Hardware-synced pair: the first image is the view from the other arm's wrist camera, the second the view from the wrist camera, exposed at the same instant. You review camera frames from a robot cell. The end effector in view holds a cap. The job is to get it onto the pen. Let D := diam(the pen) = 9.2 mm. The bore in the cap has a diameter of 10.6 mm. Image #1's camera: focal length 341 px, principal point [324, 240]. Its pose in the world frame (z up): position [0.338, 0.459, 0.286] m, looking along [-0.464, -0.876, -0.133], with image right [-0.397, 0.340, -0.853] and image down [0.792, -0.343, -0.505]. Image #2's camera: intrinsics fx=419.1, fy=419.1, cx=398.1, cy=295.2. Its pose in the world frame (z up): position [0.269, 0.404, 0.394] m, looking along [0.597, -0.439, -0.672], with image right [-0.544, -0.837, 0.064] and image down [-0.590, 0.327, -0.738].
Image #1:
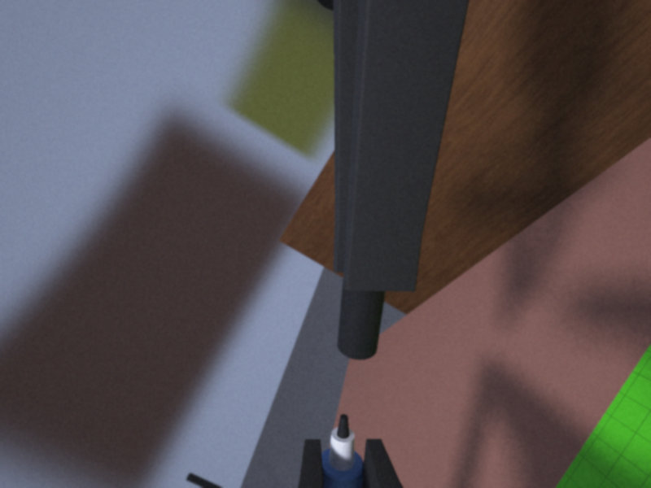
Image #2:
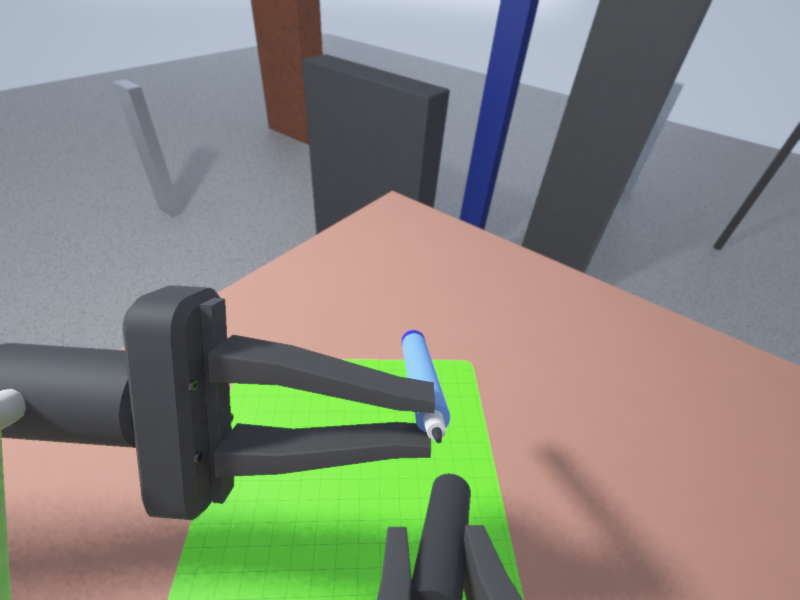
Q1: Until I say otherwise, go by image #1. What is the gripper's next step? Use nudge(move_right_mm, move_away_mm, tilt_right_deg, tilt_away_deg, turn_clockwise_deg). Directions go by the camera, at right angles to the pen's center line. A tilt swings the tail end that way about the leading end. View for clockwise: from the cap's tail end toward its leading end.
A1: nudge(-3.1, -1.5, -2, 16, 0)
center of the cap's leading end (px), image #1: [357, 346]
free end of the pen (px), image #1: [344, 416]
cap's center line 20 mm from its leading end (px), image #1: [362, 297]
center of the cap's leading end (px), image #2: [451, 490]
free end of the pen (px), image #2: [438, 440]
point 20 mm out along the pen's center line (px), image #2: [446, 471]
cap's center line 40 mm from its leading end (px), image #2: [436, 587]
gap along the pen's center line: 25.7 mm
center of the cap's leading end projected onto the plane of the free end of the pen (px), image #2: [440, 447]
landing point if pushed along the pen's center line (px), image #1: [352, 414]
